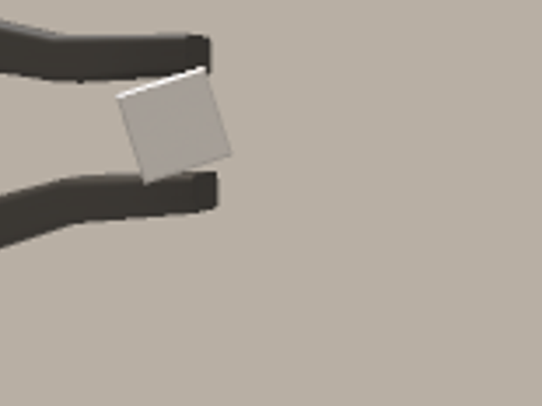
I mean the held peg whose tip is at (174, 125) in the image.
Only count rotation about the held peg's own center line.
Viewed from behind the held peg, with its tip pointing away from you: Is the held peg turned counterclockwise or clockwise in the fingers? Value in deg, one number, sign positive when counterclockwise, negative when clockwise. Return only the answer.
-15
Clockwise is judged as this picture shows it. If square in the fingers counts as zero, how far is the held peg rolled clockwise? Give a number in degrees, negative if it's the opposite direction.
-15
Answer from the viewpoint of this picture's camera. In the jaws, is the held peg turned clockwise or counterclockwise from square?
Counterclockwise
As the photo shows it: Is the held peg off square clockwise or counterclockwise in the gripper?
Counterclockwise
